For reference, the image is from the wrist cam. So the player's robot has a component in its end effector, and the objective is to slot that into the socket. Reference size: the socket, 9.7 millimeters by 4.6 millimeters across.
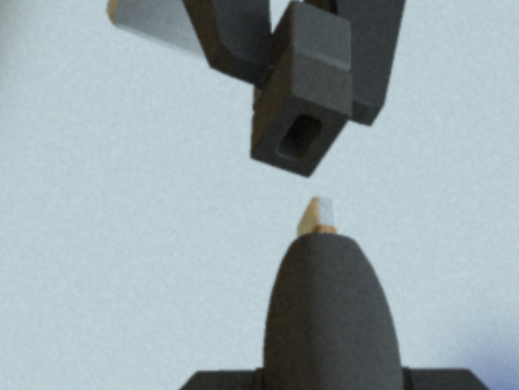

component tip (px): (314, 214)
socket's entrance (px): (299, 138)
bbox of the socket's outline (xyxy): [277, 115, 322, 159]
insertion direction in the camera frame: [0.02, -0.84, 0.54]
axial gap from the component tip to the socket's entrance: 15.6 mm
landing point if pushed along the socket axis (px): (315, 141)
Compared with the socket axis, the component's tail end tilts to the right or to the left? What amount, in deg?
right, 5°
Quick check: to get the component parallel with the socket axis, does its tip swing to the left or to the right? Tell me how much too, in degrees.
right, 5°
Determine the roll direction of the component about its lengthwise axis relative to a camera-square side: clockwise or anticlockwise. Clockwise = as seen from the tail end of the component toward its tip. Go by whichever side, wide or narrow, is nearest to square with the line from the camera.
clockwise
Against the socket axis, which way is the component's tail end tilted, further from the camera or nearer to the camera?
further
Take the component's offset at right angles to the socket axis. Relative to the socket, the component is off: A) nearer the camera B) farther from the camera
B
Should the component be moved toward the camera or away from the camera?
toward the camera
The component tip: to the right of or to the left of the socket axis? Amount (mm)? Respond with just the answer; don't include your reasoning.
right, 2.5 mm
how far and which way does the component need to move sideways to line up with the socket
2.5 mm left
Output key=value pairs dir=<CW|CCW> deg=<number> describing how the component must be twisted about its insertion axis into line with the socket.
dir=CW deg=6
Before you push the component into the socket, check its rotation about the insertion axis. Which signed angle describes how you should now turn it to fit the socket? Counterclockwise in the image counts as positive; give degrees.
-6°
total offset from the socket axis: 2.6 mm
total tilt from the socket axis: 5°
